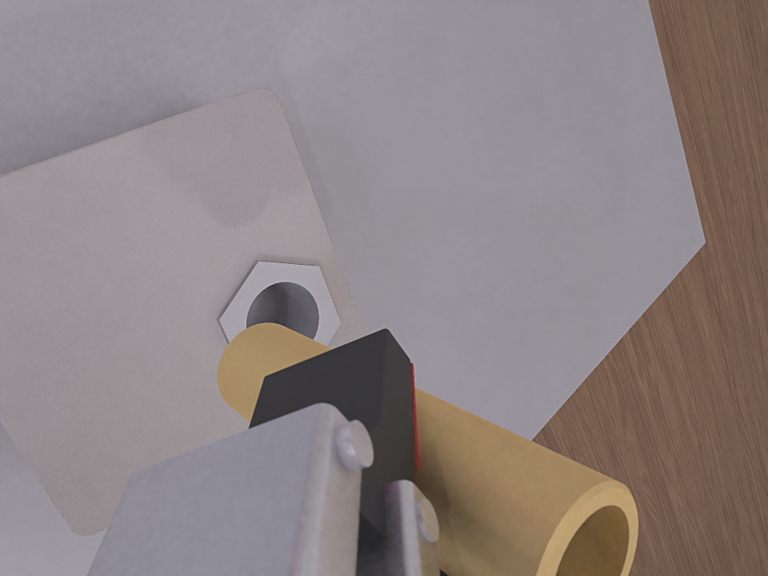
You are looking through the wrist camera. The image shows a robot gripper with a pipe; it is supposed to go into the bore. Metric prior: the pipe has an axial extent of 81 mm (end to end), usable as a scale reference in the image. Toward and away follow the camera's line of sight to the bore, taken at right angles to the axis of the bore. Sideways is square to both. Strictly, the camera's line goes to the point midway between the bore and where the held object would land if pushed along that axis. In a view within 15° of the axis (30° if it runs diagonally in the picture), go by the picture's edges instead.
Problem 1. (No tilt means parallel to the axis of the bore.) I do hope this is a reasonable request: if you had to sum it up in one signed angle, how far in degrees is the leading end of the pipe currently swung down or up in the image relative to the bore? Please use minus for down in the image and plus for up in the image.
+2°
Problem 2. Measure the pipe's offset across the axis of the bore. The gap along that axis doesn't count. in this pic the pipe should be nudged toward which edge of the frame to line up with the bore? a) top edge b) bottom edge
a
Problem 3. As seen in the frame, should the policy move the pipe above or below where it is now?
Above
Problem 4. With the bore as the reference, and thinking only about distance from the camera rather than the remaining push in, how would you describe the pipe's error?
Closer to the camera than the target
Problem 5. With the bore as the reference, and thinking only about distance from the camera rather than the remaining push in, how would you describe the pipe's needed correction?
Further from the camera
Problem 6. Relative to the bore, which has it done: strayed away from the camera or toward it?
toward
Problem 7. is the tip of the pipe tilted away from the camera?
no
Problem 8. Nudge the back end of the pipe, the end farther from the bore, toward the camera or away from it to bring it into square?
Toward the camera
